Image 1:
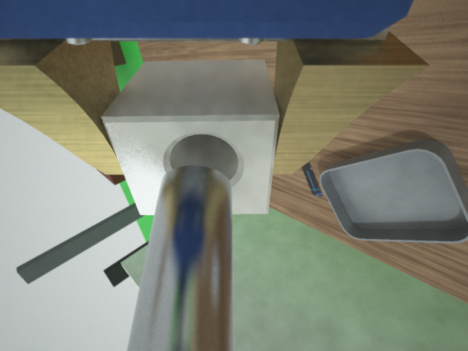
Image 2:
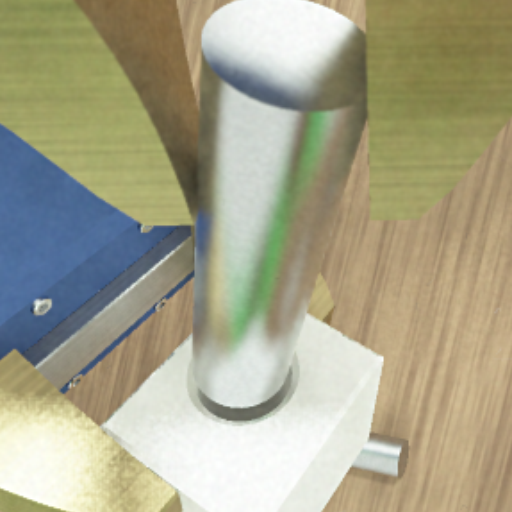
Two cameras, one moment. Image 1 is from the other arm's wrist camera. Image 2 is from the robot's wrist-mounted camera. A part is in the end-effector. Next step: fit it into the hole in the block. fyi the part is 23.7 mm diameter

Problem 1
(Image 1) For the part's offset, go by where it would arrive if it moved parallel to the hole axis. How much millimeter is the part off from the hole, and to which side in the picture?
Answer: 1.3 mm to the left
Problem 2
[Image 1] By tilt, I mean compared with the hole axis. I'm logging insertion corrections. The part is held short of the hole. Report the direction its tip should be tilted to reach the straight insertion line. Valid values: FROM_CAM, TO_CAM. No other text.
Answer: FROM_CAM
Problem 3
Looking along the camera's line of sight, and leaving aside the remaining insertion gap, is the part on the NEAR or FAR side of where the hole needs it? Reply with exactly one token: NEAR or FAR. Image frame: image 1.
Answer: FAR
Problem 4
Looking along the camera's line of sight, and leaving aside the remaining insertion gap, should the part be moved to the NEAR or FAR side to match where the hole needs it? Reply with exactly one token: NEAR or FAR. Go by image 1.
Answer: NEAR
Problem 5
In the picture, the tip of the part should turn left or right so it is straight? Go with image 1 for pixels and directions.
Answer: right
